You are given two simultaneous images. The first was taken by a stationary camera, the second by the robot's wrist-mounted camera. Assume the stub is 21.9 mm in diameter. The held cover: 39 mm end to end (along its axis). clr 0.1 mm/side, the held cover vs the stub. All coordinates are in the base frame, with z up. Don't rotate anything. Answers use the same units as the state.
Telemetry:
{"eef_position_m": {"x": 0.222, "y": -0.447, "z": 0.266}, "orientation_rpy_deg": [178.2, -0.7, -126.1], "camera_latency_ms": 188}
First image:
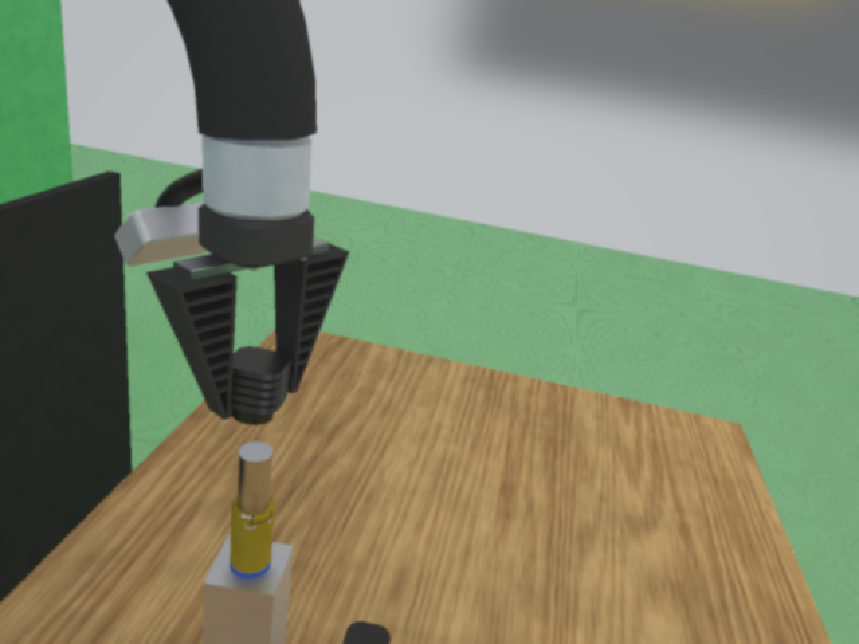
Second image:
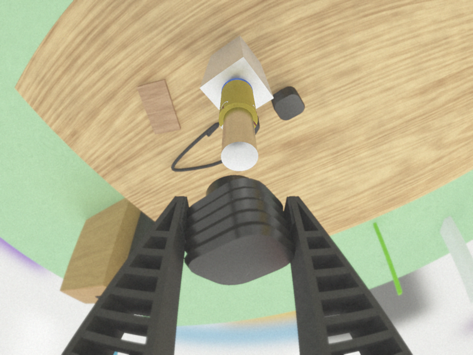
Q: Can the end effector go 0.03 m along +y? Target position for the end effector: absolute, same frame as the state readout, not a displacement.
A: {"x": 0.222, "y": -0.417, "z": 0.266}
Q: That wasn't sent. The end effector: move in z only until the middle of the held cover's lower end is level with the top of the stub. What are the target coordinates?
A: {"x": 0.222, "y": -0.447, "z": 0.236}
